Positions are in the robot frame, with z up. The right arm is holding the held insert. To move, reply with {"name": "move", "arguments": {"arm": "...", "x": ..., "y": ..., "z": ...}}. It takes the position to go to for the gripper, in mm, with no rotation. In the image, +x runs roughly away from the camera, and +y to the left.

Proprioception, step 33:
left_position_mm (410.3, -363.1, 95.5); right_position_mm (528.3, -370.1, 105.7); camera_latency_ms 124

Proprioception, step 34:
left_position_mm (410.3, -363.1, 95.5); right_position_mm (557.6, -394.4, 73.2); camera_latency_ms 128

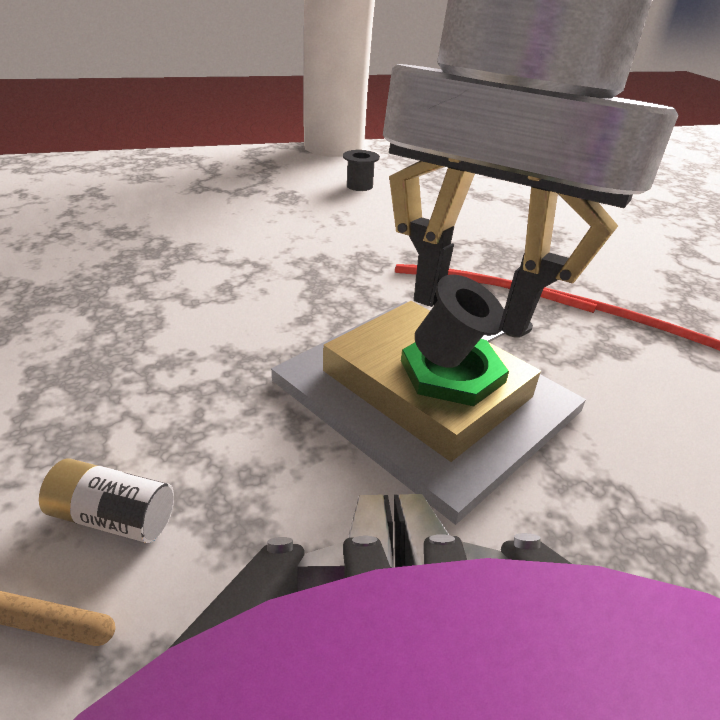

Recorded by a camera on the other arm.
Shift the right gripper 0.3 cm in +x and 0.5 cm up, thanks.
{"name": "move", "arguments": {"arm": "right", "x": 560.6, "y": -394.4, "z": 78.2}}

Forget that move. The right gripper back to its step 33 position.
{"name": "move", "arguments": {"arm": "right", "x": 528.3, "y": -370.1, "z": 105.7}}

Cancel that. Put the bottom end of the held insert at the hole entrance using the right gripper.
{"name": "move", "arguments": {"arm": "right", "x": 566.6, "y": -405.2, "z": 59.0}}
